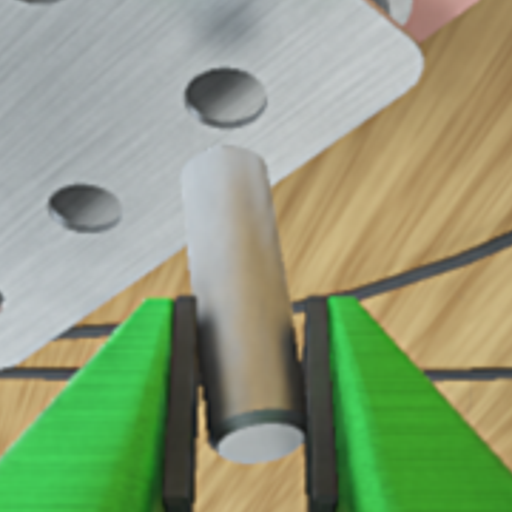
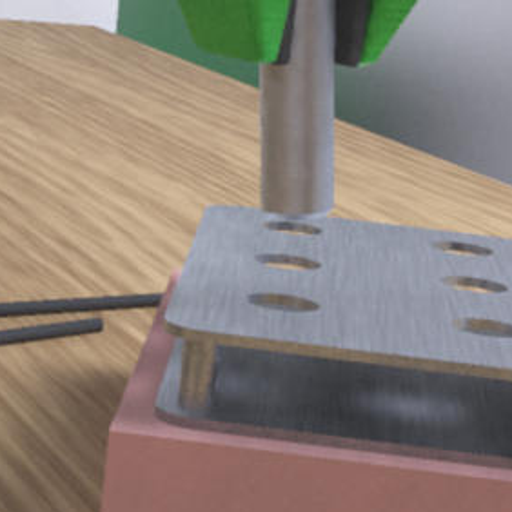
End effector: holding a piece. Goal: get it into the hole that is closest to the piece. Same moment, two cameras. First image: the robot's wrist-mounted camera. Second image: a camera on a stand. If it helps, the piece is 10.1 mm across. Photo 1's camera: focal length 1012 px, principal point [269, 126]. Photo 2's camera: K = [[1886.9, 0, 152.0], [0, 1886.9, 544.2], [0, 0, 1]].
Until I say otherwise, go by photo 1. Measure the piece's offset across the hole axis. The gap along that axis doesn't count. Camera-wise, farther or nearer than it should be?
Nearer
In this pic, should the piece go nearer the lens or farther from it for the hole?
Farther
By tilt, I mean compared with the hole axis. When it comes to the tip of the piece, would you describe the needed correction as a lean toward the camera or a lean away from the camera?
Away
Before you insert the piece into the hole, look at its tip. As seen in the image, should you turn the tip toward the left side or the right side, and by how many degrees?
The right side, 7.3 degrees
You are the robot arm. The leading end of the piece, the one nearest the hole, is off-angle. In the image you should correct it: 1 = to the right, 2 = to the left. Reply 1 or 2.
1
